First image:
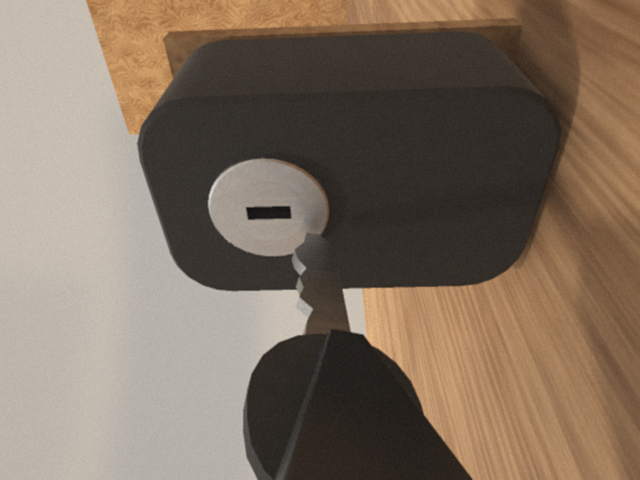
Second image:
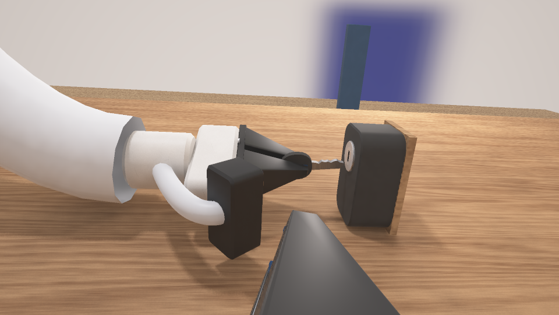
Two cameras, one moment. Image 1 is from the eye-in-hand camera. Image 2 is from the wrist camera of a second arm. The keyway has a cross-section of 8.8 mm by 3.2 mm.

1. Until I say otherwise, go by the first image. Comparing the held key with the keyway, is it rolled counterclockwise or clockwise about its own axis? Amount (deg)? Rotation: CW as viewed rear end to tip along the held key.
Clockwise, 17°

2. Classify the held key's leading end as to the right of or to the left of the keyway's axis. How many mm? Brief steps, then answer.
Tip at (310, 238), keyway at (268, 212)
Gap along the axis ≈ 1.8 mm
Pushed straight in, it lands at (311, 232)
Its miss has a component of 43.8 px right
Scale that way ≈ 4.98 px/mm
Offset = 43.8 / 4.98 = 8.8 mm
Final answer: Right, 8.8 mm

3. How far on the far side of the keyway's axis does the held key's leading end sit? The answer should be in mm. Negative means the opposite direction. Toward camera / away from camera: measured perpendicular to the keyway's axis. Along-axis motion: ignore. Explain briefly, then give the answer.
The first image: tip at (310, 238), keyway at (268, 212)
The second image: tip at (343, 163), keyway at (348, 156)
Let g be the gap along the axis, d the offset away from the first image's camera, and s the offset to the right in the first image
s ≈ 8.8 mm
In the first image it looks 3.8 mm out along the axis: 0.6 g + 0.8 d - 0.06 s = 3.8
In the second image it looks 3.9 mm out along the axis: 0.96 g + 0.25 d + 0.13 s = 3.9
Solving: g = 1.8 mm, d = 4.0 mm
Final answer: 4.0

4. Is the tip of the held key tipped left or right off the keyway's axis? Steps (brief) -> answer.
Tip at (310, 238)
20 mm back along its center line: (321, 315)
If it were straight, that would be at (308, 314)
The difference has a component of 13.6 px right
At about 5.92 px/mm, that's 13.6 / 5.92 = 2.3 mm
Its rear end leans asin(2.3 / 20) = 7° that way, so its tip points left
Final answer: Left

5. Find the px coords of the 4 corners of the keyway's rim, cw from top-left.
(245, 206), (290, 205), (291, 218), (247, 219)

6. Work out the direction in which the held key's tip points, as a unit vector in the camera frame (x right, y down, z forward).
[-0.11, -0.66, 0.75]

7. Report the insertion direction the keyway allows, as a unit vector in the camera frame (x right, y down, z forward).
[0.01, -0.64, 0.77]

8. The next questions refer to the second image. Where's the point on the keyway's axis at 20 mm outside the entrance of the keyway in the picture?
(323, 155)

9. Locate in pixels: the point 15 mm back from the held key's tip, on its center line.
(324, 164)

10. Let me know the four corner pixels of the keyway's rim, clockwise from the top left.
(348, 150), (349, 151), (348, 162), (347, 160)

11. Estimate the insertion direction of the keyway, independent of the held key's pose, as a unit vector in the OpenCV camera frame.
[1.00, 0.04, 0.08]

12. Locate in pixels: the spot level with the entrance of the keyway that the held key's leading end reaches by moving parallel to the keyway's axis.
(345, 163)
